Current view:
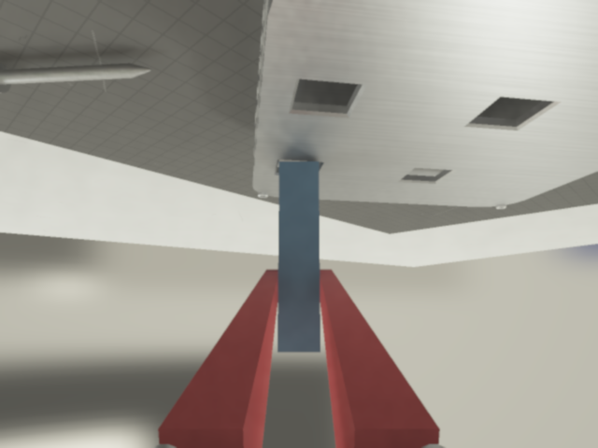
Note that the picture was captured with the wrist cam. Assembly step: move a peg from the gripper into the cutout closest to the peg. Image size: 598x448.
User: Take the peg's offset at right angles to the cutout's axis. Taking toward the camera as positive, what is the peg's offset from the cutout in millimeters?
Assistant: 3.1 mm
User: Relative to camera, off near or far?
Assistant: Near
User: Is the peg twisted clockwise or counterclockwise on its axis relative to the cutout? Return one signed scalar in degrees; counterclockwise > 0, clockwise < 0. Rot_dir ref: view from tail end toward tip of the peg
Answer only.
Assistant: 8
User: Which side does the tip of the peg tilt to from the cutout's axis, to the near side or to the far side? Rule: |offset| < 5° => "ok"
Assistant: ok
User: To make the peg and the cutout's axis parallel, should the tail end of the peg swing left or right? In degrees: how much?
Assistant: 1° left
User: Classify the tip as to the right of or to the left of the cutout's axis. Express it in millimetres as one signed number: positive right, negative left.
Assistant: 0.4
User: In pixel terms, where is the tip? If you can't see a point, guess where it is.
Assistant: [299, 167]
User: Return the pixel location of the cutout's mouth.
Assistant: [297, 168]
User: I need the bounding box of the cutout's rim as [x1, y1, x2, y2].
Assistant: [275, 160, 321, 176]
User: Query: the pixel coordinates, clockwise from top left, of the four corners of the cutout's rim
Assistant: [279, 160], [321, 162], [314, 176], [275, 174]
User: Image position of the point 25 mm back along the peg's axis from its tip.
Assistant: [299, 227]
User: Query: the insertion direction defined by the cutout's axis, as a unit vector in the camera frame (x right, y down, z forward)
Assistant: [0.01, -0.98, 0.22]
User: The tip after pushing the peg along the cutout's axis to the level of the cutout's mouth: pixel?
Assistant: [299, 166]
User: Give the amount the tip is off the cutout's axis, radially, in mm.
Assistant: 3.1
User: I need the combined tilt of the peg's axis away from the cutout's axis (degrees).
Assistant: 2
